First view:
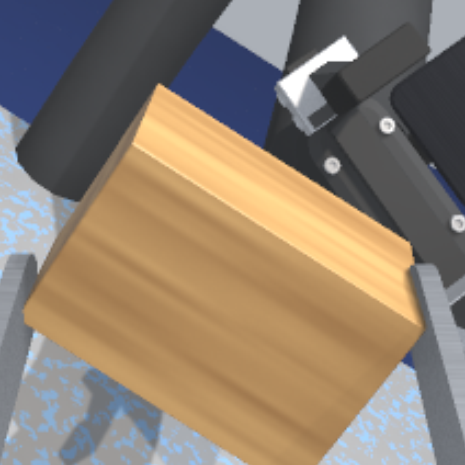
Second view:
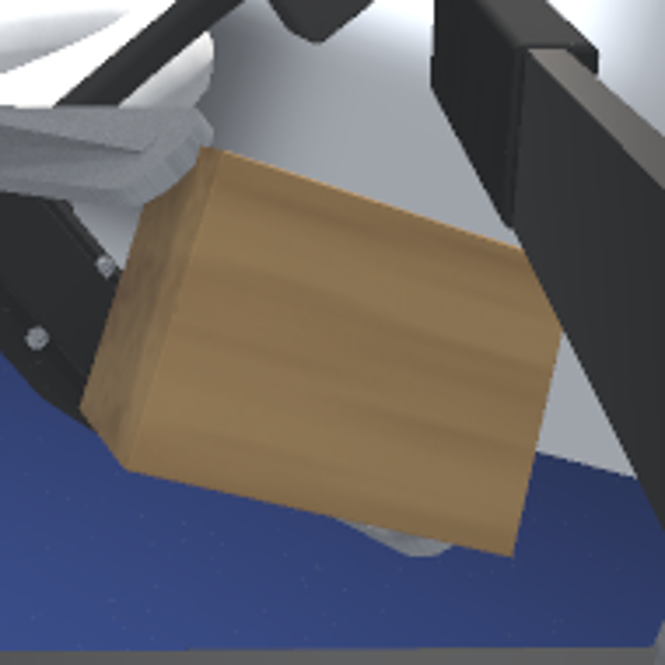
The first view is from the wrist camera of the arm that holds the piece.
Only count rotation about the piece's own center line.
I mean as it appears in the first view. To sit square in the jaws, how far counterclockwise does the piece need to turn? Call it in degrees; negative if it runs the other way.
+31.3
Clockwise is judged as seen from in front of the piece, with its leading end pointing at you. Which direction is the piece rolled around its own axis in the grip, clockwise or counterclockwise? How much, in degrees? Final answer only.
Counterclockwise, 31.3°
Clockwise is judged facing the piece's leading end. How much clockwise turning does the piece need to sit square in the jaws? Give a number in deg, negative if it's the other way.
+31.3
